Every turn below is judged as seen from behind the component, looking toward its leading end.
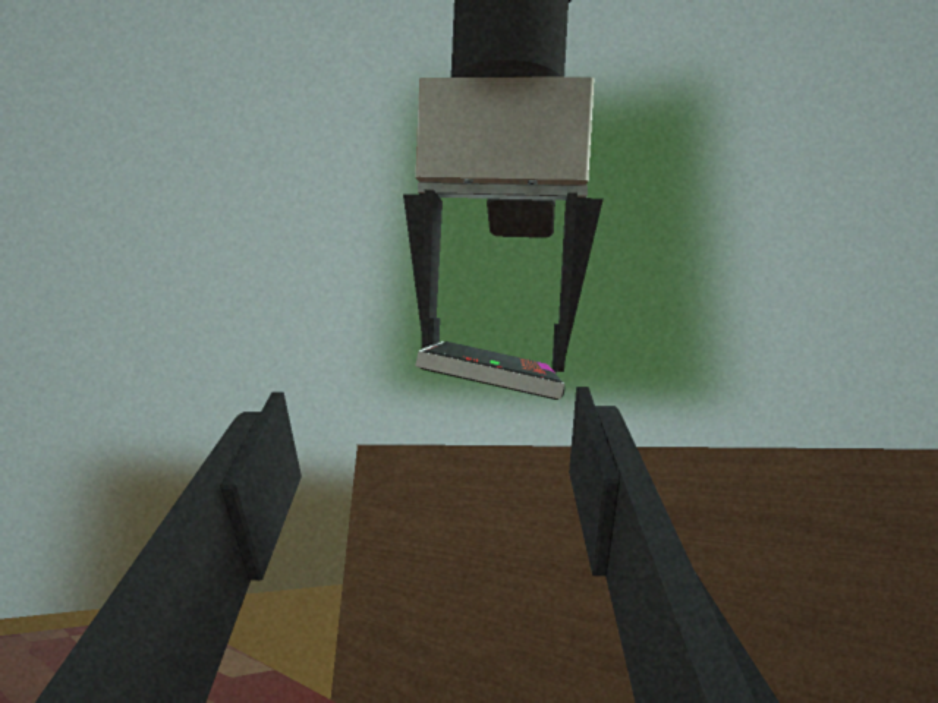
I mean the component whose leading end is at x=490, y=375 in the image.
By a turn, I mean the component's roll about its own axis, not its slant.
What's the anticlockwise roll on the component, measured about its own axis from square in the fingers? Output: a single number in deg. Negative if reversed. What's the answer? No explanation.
10
